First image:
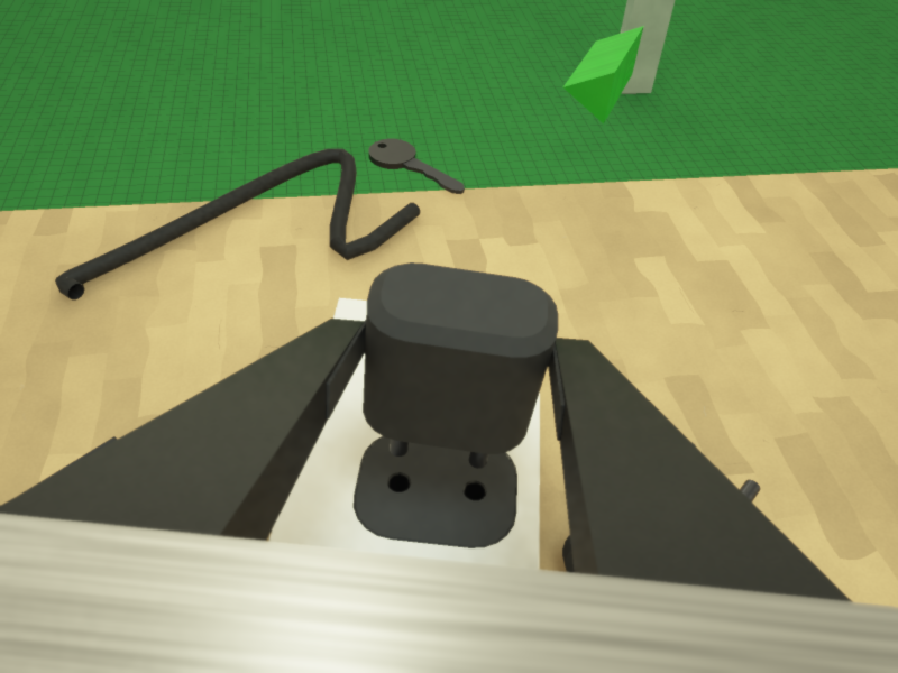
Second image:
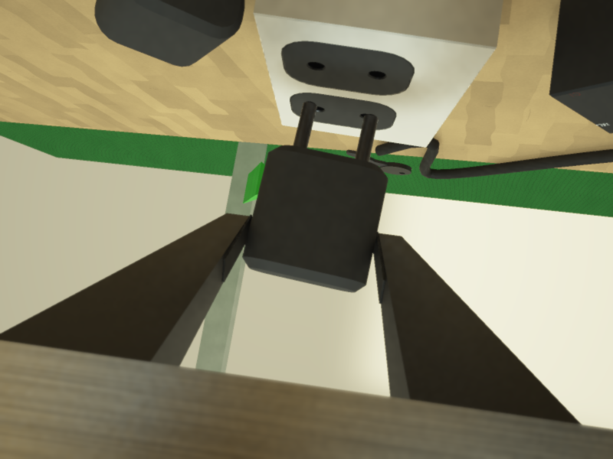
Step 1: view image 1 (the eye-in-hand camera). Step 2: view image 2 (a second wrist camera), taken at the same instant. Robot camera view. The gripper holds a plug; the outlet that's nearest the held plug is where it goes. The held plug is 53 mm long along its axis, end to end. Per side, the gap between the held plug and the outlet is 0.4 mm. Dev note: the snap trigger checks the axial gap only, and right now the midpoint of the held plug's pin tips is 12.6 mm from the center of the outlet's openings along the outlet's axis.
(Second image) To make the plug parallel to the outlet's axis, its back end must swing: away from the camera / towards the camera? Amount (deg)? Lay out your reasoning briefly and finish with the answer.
If it were straight, the plug would be seen about 70° from end-on
It's seen about 68° from end-on
Its back end leans 70 - 68 = 2° towards the camera, so its tip points away from the camera
Answer: away, 2 deg

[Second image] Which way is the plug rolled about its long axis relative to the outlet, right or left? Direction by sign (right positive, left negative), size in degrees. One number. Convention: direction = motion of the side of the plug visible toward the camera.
+1

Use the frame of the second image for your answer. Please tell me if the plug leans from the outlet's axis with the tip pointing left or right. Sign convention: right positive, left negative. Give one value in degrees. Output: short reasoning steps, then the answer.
Tip at (340, 109)
50 mm back along its center line: (304, 269)
If it were straight, that would be at (313, 272)
The difference has a component of 9.3 px left
At about 3.43 px/mm, that's 9.3 / 3.43 = 2.7 mm
Its back end leans asin(2.7 / 50) = 3° that way, so its tip points right
Answer: +3

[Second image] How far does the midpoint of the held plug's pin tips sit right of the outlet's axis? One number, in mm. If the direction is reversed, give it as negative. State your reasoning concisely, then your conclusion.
Tip at (340, 109), outlet at (346, 70)
Gap along the axis ≈ 12.6 mm
Pushed straight in, it lands at (347, 70)
Its miss has a component of 1.1 px right
Scale that way ≈ 3.25 px/mm
Offset = 1.1 / 3.25 = 0.3 mm
Answer: +0.3
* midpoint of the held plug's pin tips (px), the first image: (438, 456)
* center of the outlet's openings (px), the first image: (436, 486)
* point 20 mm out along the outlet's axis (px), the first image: (441, 436)
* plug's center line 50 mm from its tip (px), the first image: (463, 310)
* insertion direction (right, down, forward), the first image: [-0.05, 0.71, 0.70]
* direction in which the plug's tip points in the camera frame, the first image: [-0.10, 0.67, 0.73]
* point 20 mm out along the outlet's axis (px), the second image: (335, 132)
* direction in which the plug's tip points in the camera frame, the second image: [0.22, -0.96, 0.16]
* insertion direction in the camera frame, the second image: [0.17, -0.98, 0.11]
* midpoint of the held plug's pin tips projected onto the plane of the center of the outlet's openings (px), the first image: (435, 486)
